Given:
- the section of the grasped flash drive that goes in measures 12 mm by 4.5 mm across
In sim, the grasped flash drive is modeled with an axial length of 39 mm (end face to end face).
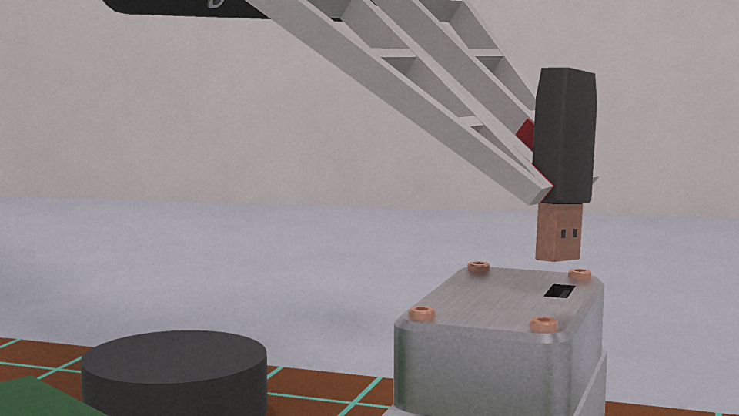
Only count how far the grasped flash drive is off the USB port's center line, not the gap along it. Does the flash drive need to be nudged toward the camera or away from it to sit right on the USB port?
Away from it

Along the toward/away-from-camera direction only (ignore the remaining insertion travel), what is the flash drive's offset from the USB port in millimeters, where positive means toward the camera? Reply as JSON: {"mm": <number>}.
{"mm": 3}

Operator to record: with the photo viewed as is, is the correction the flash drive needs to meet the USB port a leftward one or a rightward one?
Rightward

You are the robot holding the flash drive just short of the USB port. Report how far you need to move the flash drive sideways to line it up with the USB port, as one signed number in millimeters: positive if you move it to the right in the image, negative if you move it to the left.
+1 mm

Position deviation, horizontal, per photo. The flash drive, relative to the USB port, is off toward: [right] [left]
Left

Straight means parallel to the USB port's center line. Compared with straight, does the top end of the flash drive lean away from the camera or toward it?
away

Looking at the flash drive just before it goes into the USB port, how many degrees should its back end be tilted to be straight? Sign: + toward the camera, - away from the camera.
+7°

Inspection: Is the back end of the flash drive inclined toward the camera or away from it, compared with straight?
The back end is inclined 7° away from the camera.

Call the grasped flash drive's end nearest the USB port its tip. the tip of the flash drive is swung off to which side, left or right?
left

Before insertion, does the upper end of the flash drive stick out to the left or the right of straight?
right

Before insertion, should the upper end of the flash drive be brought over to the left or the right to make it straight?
left
